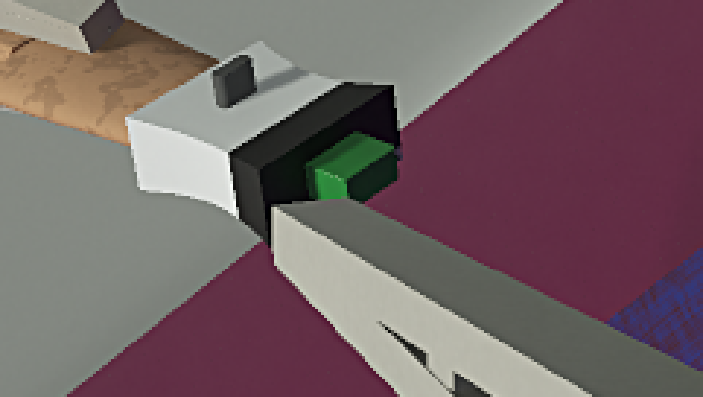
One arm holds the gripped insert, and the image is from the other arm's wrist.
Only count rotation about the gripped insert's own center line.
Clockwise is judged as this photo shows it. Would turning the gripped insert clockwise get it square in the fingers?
no
